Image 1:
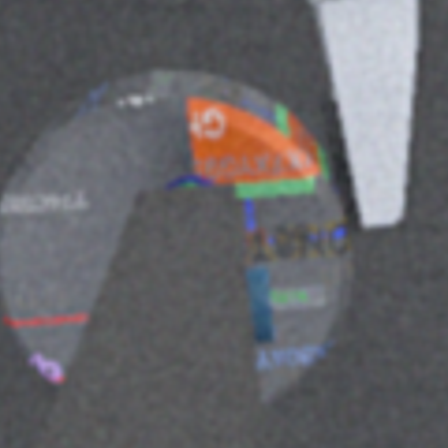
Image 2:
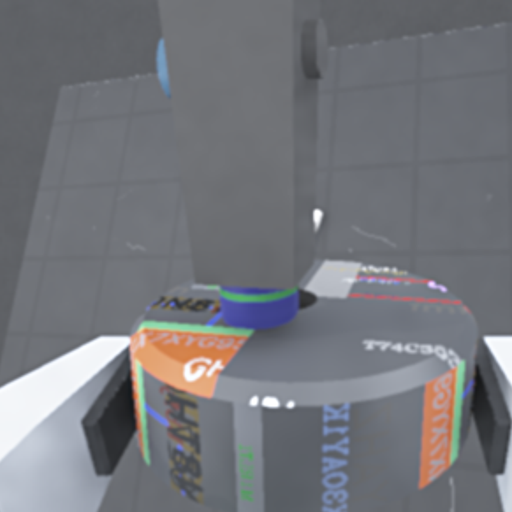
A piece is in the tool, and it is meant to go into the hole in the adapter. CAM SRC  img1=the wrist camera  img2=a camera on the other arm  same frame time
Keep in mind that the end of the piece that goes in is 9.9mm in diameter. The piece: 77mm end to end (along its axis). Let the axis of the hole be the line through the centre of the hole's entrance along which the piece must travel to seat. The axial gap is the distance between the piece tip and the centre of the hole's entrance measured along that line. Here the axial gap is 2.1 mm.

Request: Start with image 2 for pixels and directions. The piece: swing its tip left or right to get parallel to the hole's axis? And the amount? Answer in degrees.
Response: 1 degree left
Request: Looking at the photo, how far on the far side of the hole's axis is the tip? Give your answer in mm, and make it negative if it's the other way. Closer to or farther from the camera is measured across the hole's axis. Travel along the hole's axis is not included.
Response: -11
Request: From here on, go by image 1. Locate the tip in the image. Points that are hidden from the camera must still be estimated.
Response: (193, 210)
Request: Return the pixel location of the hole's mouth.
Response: (205, 282)
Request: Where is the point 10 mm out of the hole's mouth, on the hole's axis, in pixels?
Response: (201, 314)
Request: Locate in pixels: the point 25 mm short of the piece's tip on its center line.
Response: (186, 289)
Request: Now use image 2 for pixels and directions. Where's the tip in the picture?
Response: (260, 314)
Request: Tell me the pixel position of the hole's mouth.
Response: (284, 298)
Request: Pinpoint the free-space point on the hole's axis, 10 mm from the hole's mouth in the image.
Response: (283, 236)
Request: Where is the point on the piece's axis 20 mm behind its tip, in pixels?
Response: (253, 162)
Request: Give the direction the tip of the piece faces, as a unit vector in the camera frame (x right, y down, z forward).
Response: [-0.01, 0.97, 0.23]
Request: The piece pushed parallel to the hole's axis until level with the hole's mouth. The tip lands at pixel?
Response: (260, 329)
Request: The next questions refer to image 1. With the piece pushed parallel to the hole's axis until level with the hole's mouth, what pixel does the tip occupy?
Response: (194, 204)
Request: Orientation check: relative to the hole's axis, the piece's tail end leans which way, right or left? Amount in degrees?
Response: 1 degree right
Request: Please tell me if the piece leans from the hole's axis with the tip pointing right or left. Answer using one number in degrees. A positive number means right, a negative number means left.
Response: -1
